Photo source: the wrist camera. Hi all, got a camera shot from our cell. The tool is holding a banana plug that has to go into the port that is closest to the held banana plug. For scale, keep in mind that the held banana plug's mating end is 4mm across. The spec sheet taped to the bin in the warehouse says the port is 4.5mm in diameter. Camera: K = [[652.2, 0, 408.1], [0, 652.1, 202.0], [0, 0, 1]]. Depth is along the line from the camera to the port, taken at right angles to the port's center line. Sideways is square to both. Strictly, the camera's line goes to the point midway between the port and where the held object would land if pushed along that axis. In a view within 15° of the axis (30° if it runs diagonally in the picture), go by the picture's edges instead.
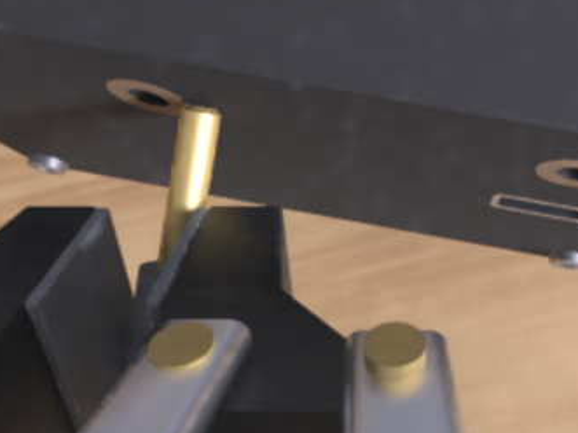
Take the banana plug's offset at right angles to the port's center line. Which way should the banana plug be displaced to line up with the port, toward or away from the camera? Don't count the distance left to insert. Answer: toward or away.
away

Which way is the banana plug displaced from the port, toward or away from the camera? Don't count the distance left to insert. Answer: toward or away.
toward

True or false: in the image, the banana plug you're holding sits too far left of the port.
False

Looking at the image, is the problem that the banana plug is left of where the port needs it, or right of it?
It's right of it.

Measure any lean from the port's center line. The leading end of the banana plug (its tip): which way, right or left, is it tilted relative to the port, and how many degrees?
Left, 7°

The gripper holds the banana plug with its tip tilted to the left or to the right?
The tip is tilted to the left.

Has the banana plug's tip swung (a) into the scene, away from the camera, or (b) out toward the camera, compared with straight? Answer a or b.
b

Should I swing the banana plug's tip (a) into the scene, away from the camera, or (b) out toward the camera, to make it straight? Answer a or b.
a
